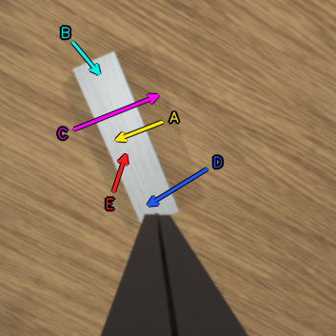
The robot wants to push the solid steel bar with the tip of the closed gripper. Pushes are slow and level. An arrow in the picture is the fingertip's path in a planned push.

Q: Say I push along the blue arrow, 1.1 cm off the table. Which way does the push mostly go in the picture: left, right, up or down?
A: left

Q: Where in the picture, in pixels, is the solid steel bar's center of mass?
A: (129, 141)

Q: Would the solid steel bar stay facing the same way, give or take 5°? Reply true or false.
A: false
